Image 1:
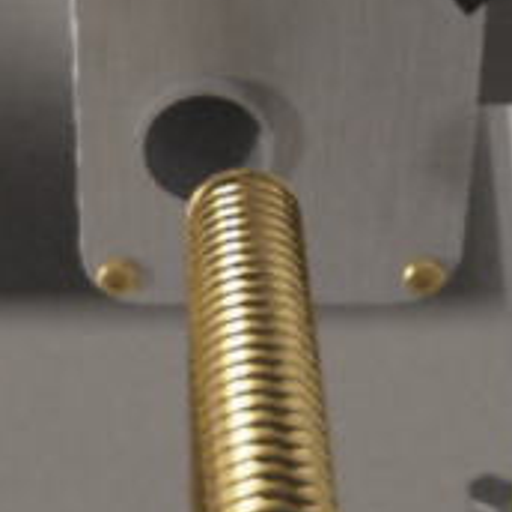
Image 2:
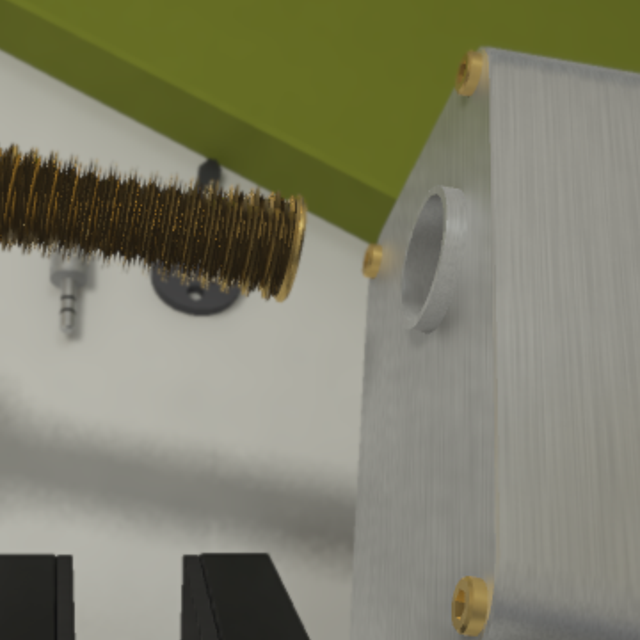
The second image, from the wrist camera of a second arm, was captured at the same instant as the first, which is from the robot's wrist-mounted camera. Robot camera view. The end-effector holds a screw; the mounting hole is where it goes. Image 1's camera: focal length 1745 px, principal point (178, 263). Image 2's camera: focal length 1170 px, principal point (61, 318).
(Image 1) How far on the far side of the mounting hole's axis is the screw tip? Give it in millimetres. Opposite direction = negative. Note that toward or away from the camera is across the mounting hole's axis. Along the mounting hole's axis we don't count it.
1.3
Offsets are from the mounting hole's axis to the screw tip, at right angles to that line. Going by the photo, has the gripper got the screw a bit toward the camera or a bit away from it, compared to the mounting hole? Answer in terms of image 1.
A bit away from the camera, 1.3 mm.
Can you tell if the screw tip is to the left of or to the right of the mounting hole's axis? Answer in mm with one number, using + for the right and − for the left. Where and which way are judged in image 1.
4.9
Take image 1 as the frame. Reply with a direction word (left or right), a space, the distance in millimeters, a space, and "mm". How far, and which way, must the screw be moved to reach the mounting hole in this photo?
left 4.9 mm
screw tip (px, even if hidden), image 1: (243, 216)
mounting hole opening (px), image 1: (204, 150)
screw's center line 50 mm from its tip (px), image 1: (259, 449)
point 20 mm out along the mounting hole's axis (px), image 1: (207, 223)
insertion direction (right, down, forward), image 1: [0.00, -0.54, 0.84]
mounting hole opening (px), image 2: (421, 257)
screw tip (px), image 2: (294, 250)
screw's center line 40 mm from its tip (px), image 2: (17, 198)
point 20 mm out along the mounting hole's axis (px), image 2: (277, 231)
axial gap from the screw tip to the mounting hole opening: 16.5 mm
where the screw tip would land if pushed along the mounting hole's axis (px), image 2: (410, 271)
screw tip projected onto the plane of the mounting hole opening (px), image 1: (239, 156)
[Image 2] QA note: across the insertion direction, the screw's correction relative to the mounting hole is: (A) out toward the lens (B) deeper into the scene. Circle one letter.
A
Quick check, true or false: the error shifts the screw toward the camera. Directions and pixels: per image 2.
False
